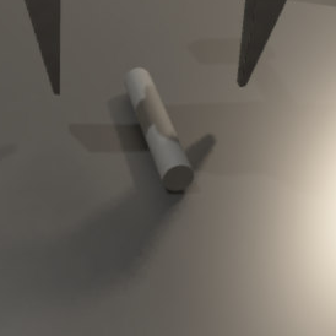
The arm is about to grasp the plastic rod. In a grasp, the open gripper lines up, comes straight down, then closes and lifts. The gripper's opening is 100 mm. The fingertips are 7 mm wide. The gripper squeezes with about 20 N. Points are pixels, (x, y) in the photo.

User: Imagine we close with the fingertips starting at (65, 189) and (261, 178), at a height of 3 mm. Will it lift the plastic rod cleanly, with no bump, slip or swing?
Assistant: Yes
